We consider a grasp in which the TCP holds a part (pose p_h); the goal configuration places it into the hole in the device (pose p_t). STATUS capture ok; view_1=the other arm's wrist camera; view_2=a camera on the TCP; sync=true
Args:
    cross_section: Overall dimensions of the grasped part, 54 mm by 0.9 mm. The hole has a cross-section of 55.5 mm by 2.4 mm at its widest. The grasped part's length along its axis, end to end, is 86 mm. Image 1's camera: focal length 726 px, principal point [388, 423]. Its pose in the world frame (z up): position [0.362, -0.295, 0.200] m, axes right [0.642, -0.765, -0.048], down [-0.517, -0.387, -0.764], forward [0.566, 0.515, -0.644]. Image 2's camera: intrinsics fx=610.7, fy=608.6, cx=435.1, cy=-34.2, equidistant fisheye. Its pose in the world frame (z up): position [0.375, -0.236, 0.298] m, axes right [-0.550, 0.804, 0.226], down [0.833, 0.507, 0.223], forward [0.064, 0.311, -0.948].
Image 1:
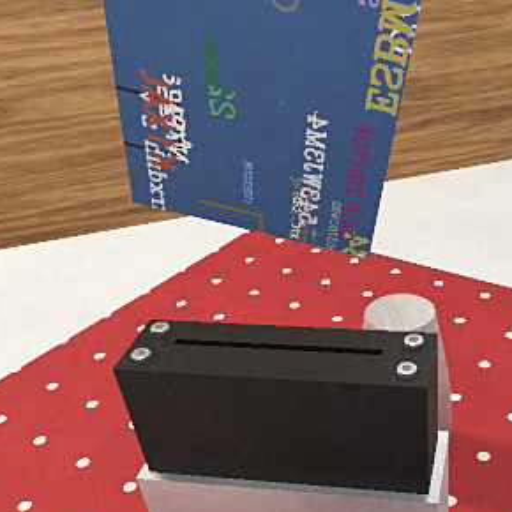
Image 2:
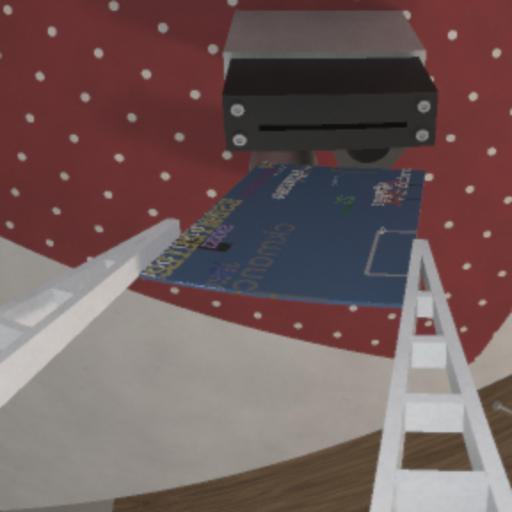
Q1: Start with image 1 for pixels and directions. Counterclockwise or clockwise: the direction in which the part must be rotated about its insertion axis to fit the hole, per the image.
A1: clockwise

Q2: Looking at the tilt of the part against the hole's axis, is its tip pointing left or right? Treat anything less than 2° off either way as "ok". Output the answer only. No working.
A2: Left

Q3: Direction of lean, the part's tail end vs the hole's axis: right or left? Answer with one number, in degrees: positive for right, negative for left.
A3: 9

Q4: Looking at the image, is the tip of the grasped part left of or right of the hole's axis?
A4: Left

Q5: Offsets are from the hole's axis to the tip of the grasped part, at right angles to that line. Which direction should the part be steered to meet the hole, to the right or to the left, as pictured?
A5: It should be steered to the right.

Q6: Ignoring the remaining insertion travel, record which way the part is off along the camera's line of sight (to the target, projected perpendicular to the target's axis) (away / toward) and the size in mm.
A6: Toward, 2.3 mm

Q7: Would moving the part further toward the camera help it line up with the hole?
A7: No

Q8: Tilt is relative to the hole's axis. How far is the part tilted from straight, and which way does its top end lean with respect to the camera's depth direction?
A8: 19 degrees, top end toward the camera

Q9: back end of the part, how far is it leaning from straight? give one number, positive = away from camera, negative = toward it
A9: -19°
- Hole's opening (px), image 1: [276, 346]
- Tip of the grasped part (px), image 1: [252, 230]
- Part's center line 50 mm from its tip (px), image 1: [257, 5]
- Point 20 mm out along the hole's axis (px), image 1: [264, 277]
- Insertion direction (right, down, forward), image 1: [0.05, 0.76, 0.64]
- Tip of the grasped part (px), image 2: [341, 168]
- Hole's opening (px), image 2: [333, 127]
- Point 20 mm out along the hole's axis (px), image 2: [337, 153]
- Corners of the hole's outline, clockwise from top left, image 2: [258, 125], [406, 121], [406, 127], [258, 130]
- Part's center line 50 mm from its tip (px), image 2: [305, 227]
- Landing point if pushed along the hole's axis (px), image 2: [333, 121]
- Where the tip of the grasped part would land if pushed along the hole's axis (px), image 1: [274, 352]
